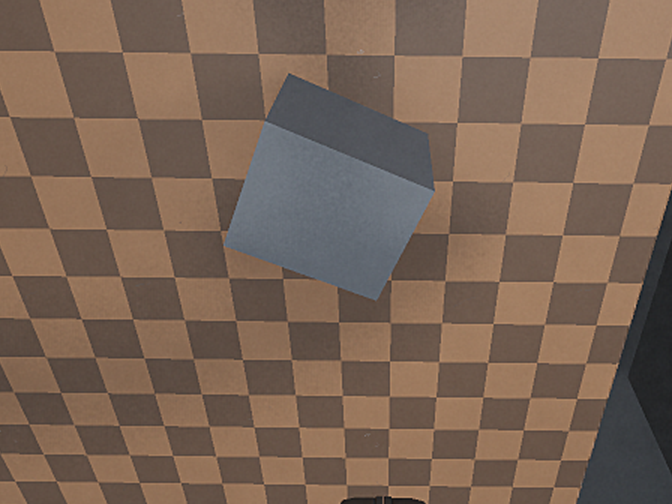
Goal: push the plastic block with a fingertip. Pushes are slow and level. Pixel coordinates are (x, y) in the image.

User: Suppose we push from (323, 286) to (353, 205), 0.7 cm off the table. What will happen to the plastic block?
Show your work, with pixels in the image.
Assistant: In the image, it goes mostly up.
The center of mass is at (332, 186). Projected to the push's height, it's at (336, 165).
The push's line passes right of the center of mass.
Pushing up, right of the center of mass, turns it counterclockwise.
Answer: It slides, and turns counterclockwise by about 25° (seen from above).
